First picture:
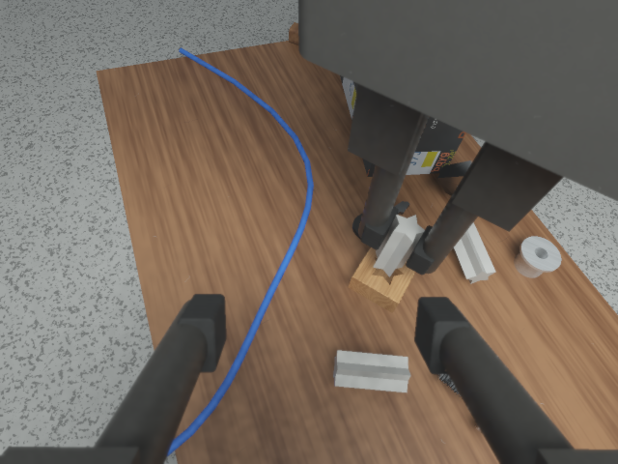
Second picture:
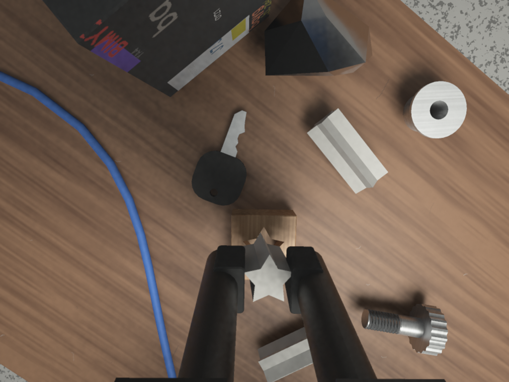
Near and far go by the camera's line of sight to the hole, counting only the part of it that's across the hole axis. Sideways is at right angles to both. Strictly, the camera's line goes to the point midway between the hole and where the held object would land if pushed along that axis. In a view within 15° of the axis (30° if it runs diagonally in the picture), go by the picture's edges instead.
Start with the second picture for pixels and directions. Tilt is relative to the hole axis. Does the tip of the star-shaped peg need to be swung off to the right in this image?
Yes.

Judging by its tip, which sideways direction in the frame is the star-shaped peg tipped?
Left

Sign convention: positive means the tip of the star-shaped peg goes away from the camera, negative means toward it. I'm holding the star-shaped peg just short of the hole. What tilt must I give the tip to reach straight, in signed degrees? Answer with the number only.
-2

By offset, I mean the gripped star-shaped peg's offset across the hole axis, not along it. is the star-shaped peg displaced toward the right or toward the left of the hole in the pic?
toward the left

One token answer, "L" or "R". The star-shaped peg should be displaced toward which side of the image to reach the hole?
R

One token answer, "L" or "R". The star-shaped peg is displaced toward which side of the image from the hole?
L
